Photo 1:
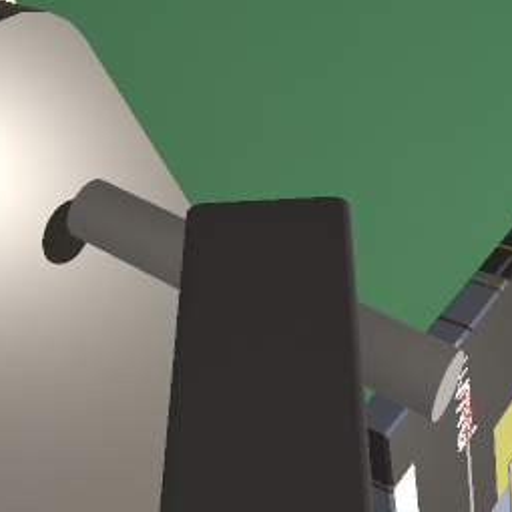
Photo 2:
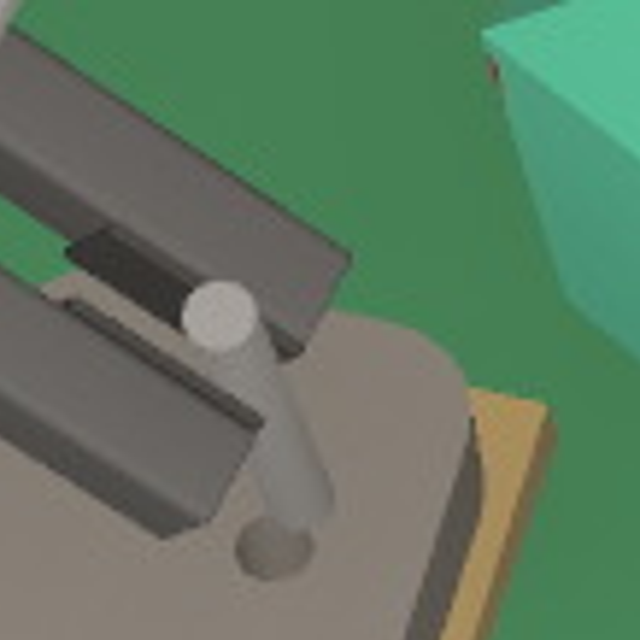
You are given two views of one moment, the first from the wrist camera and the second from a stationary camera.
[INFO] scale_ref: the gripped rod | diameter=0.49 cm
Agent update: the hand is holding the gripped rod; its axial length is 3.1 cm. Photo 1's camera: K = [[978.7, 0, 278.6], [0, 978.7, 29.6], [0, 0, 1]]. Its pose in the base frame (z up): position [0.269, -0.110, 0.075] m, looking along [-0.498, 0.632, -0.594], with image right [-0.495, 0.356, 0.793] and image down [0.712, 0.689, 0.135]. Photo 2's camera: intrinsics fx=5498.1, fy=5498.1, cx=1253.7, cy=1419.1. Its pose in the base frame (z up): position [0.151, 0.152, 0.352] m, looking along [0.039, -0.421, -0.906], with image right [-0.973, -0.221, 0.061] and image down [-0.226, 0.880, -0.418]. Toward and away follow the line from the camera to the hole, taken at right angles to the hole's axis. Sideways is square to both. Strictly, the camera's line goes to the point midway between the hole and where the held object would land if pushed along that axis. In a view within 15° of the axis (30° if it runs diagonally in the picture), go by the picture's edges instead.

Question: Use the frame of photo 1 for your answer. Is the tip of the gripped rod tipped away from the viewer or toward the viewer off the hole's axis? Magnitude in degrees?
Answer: 6 degrees toward

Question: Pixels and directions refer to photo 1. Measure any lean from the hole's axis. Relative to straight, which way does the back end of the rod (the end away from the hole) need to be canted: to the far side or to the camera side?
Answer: Camera side
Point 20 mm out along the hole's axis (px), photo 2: (237, 404)
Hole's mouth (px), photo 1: (68, 231)
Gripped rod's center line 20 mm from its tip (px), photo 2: (250, 385)
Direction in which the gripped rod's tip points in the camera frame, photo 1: [-0.84, -0.29, 0.46]
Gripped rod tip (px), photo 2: (301, 500)
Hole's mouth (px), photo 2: (274, 547)

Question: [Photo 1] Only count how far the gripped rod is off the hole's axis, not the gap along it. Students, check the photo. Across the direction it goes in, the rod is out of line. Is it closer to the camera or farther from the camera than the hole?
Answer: Closer

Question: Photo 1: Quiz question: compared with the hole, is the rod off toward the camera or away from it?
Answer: Toward it
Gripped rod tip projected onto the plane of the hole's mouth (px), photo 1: (64, 197)
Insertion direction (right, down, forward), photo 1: [-0.82, -0.19, 0.54]
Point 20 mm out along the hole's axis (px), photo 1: (265, 316)

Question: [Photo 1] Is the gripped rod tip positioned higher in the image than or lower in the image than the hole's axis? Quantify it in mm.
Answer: 2.3 mm higher

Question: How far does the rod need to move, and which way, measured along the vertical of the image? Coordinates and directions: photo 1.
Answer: 2.3 mm toward the bottom

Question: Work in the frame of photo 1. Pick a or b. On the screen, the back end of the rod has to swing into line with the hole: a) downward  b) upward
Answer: b

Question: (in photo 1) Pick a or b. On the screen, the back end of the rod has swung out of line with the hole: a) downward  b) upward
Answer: a
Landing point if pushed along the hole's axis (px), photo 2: (306, 519)
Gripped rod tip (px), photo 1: (88, 207)
